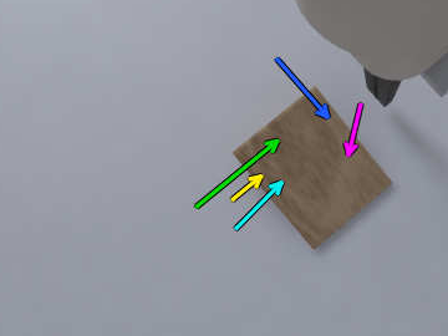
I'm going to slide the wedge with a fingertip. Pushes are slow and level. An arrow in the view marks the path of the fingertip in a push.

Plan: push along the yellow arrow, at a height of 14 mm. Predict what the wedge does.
It slides along with almost no turn.
